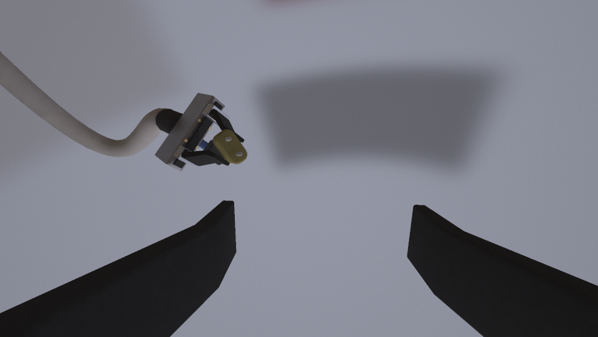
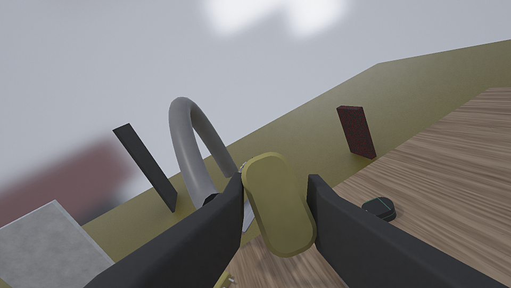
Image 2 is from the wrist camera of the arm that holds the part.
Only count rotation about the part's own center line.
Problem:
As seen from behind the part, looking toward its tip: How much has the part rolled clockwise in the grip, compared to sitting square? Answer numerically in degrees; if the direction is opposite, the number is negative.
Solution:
-23

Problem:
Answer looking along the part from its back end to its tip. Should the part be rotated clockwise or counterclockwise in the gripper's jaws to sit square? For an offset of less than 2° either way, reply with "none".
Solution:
clockwise

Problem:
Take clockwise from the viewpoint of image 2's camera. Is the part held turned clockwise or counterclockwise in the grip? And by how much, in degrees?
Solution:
counterclockwise, 23°

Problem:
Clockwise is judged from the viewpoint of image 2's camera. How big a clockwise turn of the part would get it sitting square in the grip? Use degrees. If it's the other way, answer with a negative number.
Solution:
23
